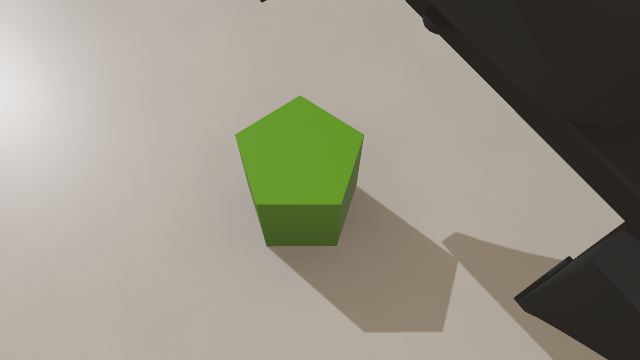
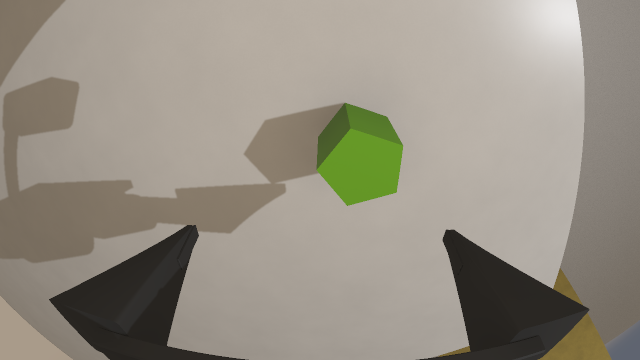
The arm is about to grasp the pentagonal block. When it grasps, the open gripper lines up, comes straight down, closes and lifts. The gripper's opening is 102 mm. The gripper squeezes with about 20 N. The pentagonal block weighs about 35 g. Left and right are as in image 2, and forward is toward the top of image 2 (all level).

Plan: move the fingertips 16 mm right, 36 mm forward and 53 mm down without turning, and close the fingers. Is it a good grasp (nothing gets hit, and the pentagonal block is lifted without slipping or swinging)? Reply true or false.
false

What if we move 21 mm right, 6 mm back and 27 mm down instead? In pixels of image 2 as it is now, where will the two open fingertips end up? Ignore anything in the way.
(259, 203) and (462, 205)
